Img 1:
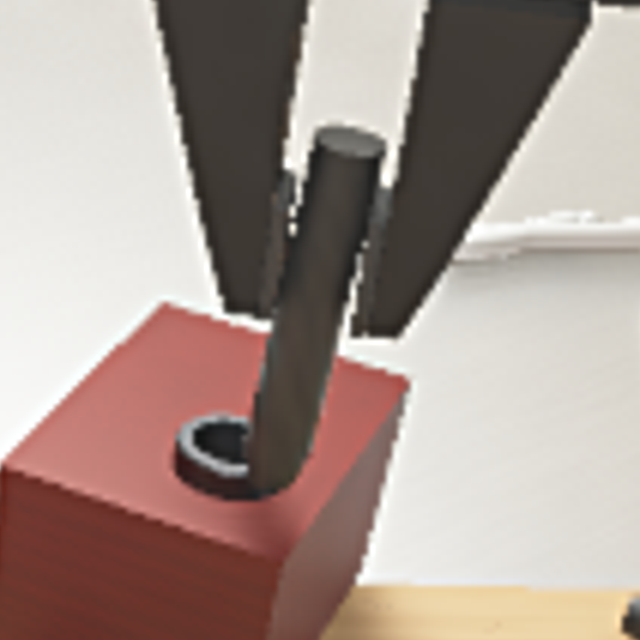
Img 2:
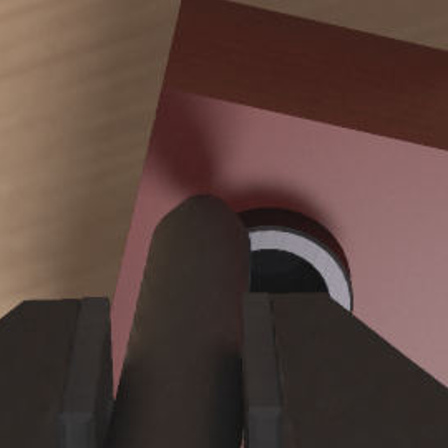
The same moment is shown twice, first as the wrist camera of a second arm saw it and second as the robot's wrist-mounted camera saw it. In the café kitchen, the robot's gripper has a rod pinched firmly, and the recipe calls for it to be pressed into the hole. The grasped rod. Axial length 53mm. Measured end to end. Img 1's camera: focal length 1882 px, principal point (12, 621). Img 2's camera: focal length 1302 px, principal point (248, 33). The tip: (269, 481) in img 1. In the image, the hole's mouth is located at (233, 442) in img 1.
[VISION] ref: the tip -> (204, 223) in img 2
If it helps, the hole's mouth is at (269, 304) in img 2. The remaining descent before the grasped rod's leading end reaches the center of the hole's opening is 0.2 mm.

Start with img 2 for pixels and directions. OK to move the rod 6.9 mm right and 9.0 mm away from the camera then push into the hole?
Yes. It's already straight, so go ahead.
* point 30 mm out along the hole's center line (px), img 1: (269, 261)
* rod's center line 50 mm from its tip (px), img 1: (345, 161)
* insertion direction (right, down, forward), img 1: [-0.10, 0.80, 0.59]
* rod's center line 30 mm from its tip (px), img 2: (182, 382)
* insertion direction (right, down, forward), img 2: [0.01, -0.28, 0.96]
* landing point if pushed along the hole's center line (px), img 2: (204, 222)
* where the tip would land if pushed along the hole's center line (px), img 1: (269, 482)
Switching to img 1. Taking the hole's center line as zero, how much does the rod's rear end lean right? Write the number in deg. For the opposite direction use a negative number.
1
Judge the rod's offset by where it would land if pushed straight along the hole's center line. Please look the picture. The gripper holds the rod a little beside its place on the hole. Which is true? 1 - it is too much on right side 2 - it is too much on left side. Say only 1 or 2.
1
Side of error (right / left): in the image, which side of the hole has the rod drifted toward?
Right
